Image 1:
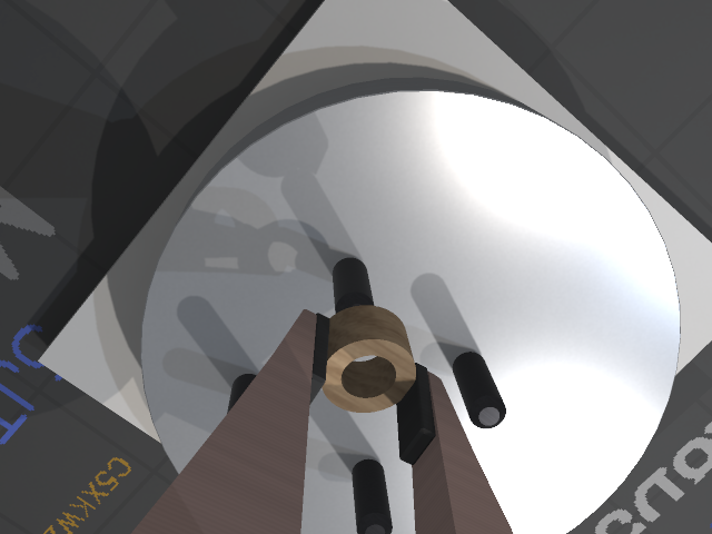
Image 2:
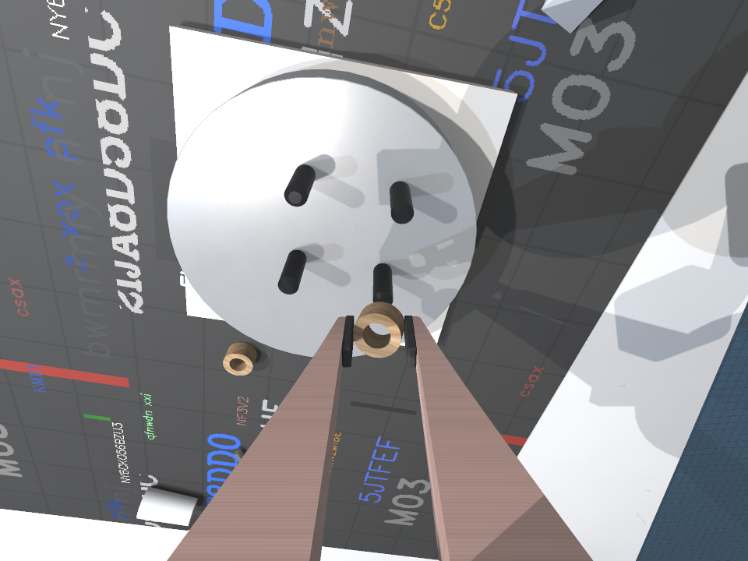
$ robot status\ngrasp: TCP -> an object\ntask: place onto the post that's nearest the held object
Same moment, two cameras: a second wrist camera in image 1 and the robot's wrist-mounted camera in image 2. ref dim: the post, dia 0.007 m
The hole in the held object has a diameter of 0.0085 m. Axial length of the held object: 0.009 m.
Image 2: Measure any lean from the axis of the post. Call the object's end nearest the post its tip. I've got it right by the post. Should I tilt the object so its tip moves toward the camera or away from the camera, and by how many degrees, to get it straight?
Tip toward the camera, 11°

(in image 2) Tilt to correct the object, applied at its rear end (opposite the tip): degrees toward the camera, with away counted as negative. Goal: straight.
-11°

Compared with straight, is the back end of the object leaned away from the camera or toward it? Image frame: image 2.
Toward the camera

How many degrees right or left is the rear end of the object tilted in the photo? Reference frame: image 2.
10° left.
